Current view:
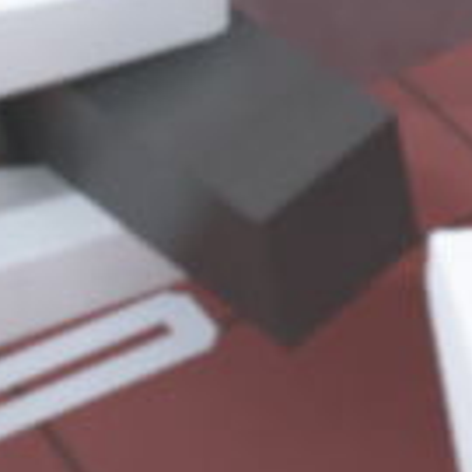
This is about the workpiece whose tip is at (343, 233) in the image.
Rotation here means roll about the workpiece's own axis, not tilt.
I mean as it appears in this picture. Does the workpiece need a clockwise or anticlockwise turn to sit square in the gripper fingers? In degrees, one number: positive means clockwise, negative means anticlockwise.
10
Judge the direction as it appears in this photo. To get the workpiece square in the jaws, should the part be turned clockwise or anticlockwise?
Clockwise
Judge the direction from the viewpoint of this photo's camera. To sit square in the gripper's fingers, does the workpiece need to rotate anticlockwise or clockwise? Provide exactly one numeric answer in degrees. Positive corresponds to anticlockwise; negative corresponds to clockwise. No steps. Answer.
-10
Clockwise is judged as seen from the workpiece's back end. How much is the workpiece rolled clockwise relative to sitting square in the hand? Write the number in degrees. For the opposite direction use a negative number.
10
